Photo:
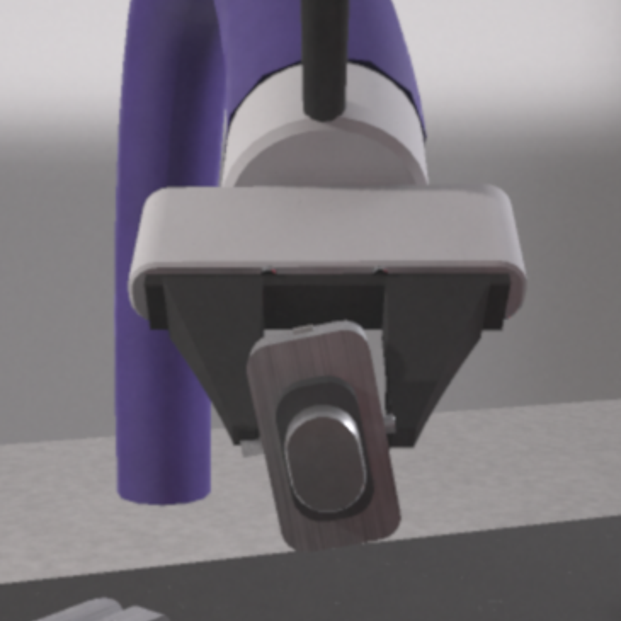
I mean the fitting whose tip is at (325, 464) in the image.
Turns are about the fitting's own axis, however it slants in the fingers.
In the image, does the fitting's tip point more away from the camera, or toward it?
toward

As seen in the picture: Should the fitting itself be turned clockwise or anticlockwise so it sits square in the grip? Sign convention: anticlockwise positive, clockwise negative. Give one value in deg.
-12
